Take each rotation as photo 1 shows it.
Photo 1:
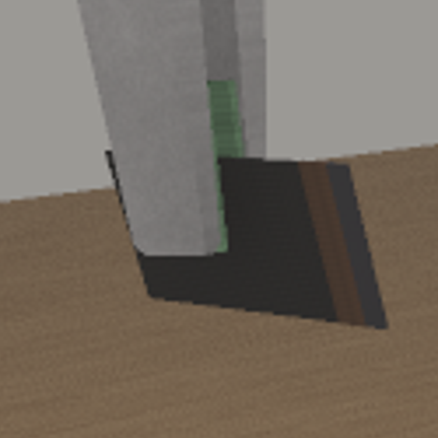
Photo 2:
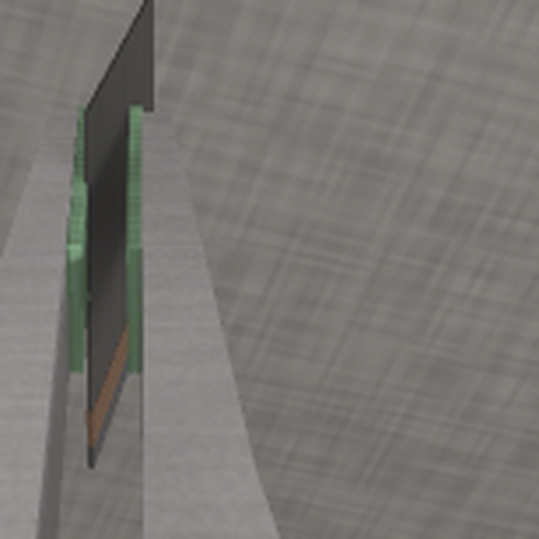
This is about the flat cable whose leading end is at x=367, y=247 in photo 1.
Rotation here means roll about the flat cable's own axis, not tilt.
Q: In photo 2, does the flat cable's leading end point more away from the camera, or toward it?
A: away
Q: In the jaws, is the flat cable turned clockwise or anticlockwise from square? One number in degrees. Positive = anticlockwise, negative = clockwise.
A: 16
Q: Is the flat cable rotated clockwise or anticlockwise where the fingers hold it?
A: anticlockwise
